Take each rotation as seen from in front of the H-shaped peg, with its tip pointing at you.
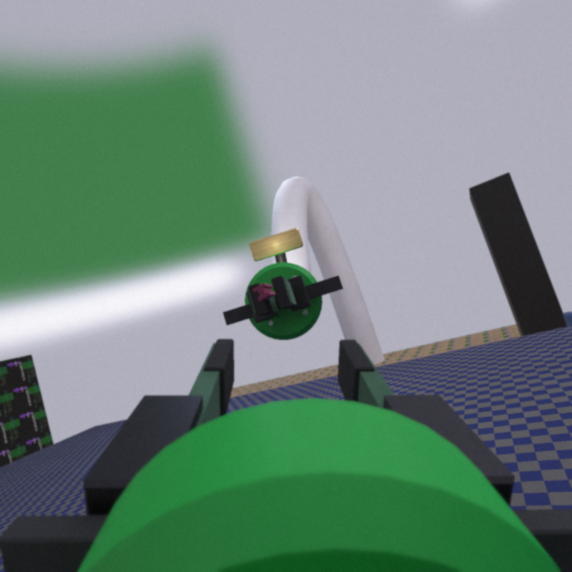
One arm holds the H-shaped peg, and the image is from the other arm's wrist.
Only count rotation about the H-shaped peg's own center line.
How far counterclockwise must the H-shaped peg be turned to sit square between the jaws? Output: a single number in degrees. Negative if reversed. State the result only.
-11
